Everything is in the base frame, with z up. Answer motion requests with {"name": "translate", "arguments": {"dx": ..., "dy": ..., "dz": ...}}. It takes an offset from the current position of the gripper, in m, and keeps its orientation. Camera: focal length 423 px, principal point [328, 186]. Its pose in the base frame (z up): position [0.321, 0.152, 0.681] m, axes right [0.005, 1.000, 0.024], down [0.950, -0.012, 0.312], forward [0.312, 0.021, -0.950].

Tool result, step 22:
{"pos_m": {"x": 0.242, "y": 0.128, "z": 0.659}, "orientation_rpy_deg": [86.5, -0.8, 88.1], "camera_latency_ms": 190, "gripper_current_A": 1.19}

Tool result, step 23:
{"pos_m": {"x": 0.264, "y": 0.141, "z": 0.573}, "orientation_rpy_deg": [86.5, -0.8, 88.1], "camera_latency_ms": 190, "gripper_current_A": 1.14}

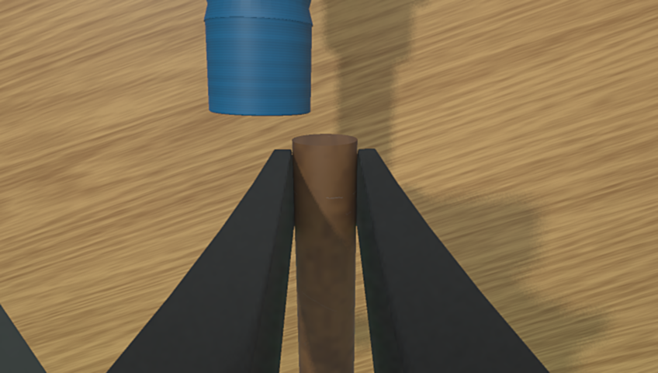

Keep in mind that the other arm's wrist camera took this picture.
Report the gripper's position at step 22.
{"x": 0.242, "y": 0.128, "z": 0.659}
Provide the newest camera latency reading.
190 ms
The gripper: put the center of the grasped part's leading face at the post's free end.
{"name": "translate", "arguments": {"dx": 0.003, "dy": 0.015, "dz": 0.017}}
